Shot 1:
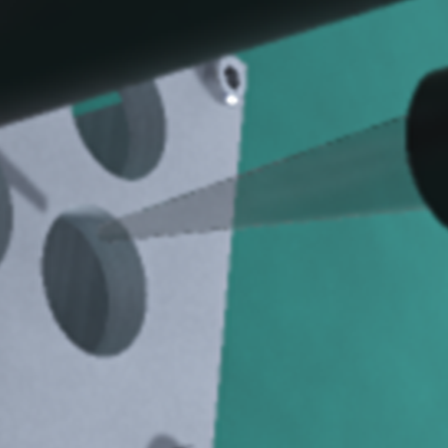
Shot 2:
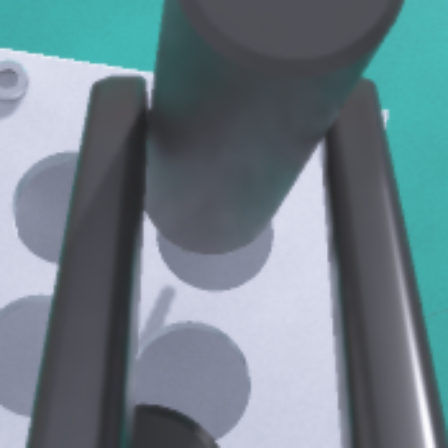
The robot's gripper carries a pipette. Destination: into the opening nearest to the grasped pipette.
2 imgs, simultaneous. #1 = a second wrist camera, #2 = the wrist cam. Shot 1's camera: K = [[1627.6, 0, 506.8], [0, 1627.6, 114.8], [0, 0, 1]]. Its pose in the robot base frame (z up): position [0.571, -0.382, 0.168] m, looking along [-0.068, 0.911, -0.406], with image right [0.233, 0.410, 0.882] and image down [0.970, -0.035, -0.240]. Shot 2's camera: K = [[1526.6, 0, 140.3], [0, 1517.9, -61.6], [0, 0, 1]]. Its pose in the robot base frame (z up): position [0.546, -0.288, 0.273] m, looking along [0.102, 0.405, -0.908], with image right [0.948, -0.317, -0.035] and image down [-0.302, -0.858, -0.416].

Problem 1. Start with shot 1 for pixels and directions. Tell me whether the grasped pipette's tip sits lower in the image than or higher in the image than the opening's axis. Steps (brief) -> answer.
Tip at (103, 233), opening at (96, 280)
Gap along the axis ≈ 3.4 mm
Pushed straight in, it lands at (79, 239)
Its miss has a component of 43.2 px toward the top of the picture
Scale that way ≈ 9.11 px/mm
Offset = 43.2 / 9.11 = 4.7 mm
Final answer: higher
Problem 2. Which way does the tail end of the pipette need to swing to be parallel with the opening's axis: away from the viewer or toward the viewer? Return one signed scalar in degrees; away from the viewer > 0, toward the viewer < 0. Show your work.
If it were straight, the pipette would be seen about 52° from end-on
It's seen about 46° from end-on
Its tail end leans 52 - 46 = 6° toward the viewer, so its tip points away from the viewer
Final answer: 6
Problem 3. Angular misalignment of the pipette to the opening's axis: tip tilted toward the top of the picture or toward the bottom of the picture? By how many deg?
up, 2°
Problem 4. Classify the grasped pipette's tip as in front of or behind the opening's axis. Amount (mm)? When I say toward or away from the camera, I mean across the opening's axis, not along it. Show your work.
Shot 1: tip at (103, 233), opening at (96, 280)
Shot 2: tip at (187, 246), opening at (214, 232)
Let g be the gap along the axis, d the offset away from shot 1's camera, and s the offset downward in shot 1
s ≈ -4.7 mm
In shot 1 it looks 1.8 mm out along the axis: 0.78 g + 0.63 d + 0.01 s = 1.8
In shot 2 it looks -2.2 mm out along the axis: 0.24 g + 0.88 d + 0.41 s = -2.2
Solving: g = 3.4 mm, d = -1.2 mm
Final answer: in front, 1.2 mm
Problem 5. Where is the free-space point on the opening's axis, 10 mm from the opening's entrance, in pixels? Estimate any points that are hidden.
(168, 261)
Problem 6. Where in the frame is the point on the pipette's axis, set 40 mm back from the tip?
(404, 164)
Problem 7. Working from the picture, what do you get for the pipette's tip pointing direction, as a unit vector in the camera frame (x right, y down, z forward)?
[-0.85, 0.20, 0.49]
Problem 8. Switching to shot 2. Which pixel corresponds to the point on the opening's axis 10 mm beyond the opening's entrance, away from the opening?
(215, 215)
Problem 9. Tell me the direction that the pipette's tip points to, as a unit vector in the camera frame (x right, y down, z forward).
[-0.03, 0.35, 0.94]
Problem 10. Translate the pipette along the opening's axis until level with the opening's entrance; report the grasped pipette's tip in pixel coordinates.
(187, 251)
